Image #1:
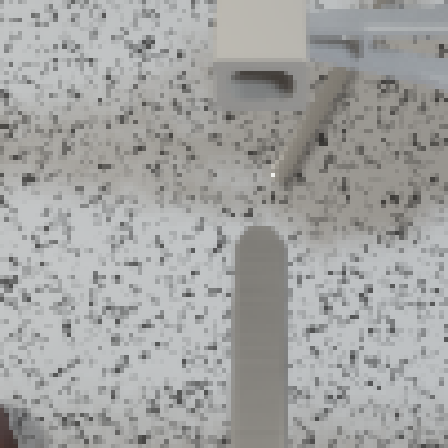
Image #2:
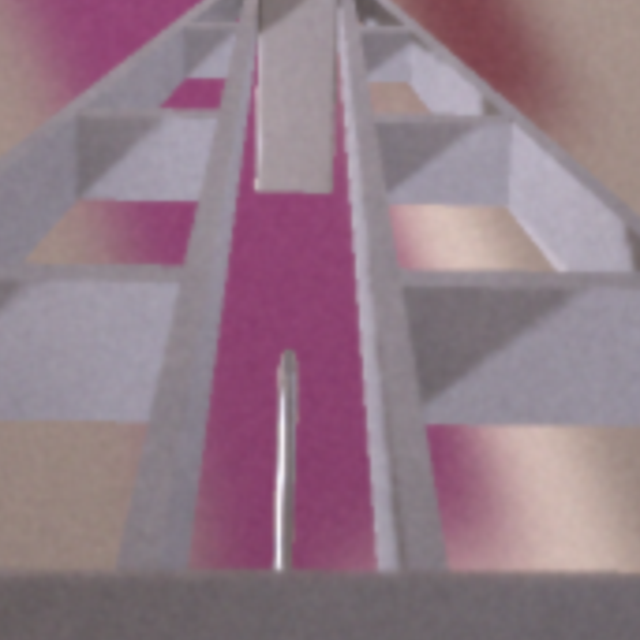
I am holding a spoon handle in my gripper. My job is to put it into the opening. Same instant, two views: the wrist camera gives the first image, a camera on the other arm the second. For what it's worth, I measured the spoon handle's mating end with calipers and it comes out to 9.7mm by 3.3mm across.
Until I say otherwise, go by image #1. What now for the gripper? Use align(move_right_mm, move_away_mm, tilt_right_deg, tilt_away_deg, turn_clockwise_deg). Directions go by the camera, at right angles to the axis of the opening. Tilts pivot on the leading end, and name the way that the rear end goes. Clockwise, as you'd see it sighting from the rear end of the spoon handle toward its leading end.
align(0.0, 0.0, 0, 0, 0)
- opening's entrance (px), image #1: (261, 85)
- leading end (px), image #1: (260, 230)
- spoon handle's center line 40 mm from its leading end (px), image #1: (258, 413)
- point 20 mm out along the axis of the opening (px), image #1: (260, 154)
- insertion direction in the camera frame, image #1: [-0.01, -0.81, 0.58]
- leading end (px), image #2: (289, 361)
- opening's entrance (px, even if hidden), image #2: (294, 159)
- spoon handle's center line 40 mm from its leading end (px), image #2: (283, 546)
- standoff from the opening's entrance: 40 mm
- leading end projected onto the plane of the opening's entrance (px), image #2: (294, 159)
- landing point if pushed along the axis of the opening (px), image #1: (261, 85)
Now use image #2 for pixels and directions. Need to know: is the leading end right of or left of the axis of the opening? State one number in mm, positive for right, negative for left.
0
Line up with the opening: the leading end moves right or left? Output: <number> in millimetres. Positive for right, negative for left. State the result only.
0
